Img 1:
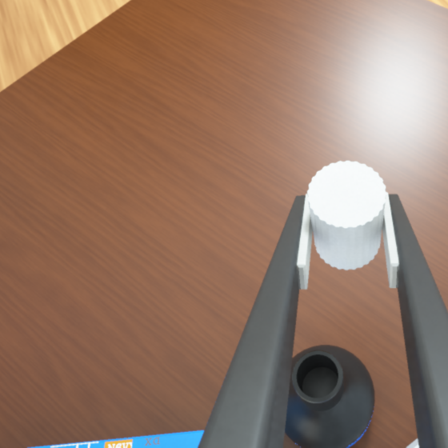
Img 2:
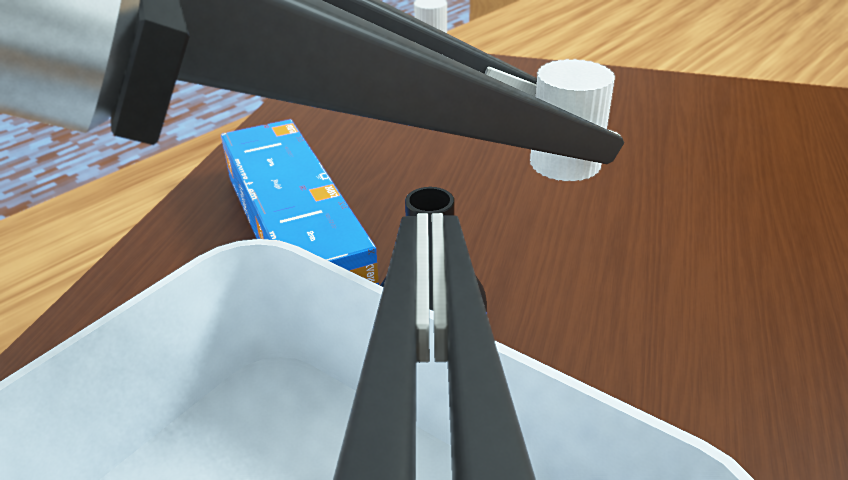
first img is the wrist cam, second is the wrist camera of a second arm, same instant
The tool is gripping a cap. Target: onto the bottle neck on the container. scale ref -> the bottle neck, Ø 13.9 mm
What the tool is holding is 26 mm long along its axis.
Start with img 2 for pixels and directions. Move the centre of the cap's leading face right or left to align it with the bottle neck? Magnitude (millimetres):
Left, 36.7 mm
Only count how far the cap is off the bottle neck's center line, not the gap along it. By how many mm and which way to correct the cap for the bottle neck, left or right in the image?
36.7 mm left
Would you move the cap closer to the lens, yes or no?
Yes
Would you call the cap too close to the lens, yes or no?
No
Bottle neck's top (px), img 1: (317, 375)
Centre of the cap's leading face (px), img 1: (347, 239)
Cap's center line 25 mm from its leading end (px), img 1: (346, 194)
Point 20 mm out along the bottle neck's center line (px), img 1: (311, 360)
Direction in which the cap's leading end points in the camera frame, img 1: [0.01, 0.48, 0.87]
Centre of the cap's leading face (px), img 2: (565, 162)
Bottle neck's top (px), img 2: (429, 199)
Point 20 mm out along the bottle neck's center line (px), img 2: (428, 135)
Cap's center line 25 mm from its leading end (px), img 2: (575, 76)
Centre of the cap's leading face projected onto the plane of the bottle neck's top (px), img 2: (562, 189)
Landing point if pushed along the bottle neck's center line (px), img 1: (347, 252)
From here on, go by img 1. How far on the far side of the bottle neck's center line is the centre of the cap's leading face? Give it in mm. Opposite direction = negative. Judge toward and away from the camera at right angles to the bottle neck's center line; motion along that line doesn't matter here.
+35.4
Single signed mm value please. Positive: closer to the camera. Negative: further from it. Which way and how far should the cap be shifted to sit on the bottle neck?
35.4
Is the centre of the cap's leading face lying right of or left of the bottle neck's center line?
Right
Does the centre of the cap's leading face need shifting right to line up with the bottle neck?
No
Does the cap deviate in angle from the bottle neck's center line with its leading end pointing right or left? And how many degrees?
0°
